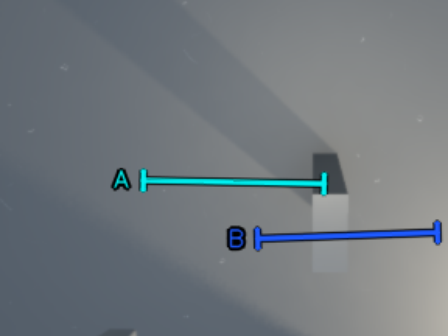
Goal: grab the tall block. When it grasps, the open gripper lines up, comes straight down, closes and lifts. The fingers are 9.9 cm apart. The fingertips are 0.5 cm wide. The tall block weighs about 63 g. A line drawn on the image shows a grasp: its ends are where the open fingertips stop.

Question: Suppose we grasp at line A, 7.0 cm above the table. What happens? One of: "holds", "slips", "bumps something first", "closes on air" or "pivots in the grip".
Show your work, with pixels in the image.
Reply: Open fingertips: (143, 180) and (324, 183)
Way in: a finger hits the tall block at (326, 201).
Answer: bumps something first
